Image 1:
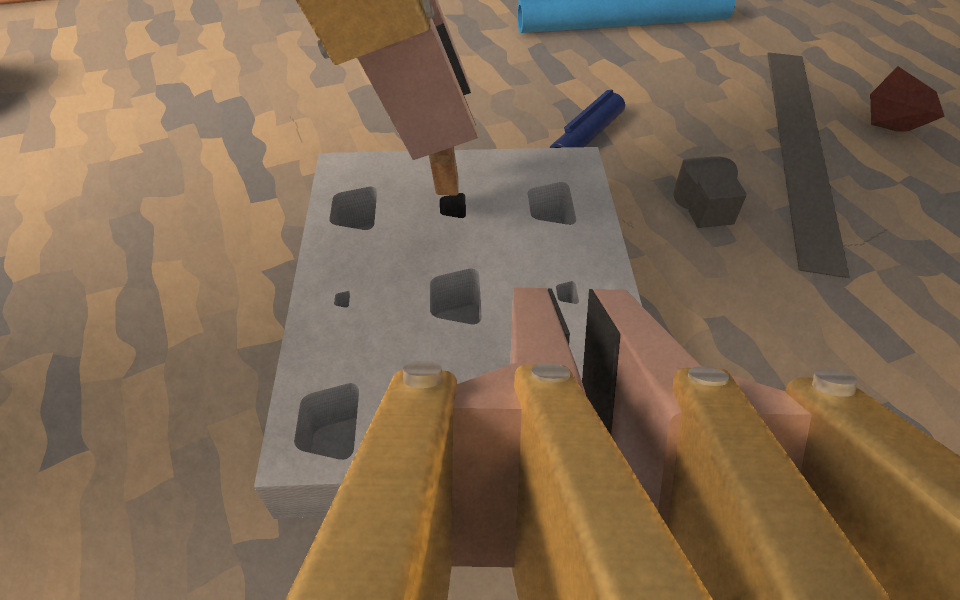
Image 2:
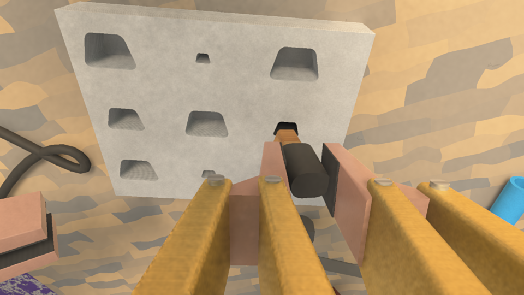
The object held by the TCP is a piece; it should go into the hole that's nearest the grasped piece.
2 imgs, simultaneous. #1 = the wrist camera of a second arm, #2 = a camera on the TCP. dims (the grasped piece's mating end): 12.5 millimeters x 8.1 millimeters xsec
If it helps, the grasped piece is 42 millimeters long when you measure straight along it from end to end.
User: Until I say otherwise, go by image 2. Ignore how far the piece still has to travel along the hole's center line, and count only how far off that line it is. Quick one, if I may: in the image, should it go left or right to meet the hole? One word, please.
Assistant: right
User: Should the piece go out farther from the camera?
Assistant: Yes
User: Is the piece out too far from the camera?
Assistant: No
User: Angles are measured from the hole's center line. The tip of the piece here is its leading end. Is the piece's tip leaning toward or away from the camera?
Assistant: It's leaning away from the camera.
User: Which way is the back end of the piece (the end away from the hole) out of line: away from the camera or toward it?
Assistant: Toward it
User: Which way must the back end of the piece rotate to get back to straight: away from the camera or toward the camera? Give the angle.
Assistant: Away from the camera, 4°
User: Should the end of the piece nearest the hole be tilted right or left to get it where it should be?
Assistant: right
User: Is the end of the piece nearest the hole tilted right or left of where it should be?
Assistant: left
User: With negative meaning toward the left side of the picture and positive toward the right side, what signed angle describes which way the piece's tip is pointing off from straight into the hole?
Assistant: -11°
